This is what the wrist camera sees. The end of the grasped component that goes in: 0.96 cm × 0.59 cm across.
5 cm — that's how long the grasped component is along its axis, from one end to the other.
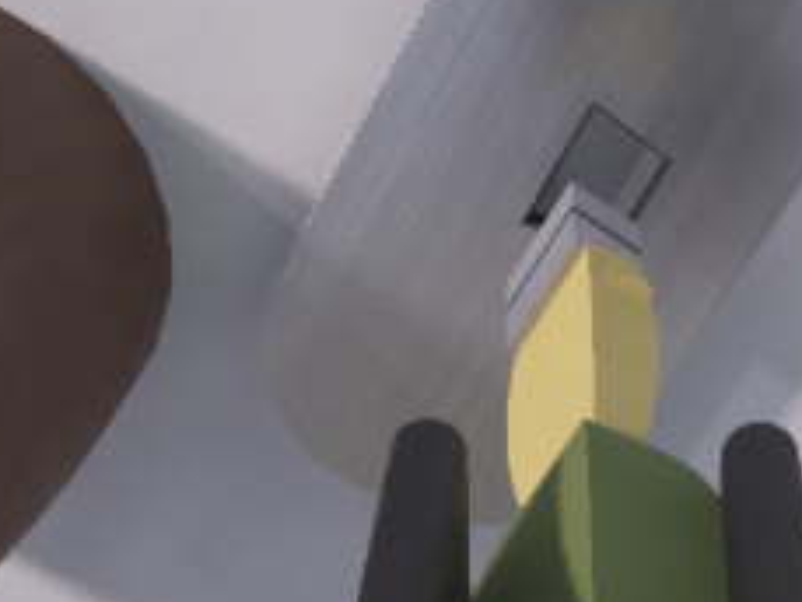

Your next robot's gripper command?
Swing the grasped component's tail end 5.4 deg left and 6.0 deg to the near side, pivoting on its tip. Move the grasped component 0.0013 m right and 0.0009 m to the near side. Then push it straight in.

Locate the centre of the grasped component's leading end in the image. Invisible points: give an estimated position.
(575, 245)

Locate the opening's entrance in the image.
(600, 186)

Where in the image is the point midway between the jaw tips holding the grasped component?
(593, 535)

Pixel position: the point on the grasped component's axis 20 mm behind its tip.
(582, 420)

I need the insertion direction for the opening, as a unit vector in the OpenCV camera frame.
[0.07, -0.40, 0.91]

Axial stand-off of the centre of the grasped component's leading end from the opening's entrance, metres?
0.0085 m

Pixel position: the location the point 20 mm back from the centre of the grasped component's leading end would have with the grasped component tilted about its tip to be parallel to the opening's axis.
(555, 389)

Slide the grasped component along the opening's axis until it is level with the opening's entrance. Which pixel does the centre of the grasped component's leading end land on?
(582, 195)
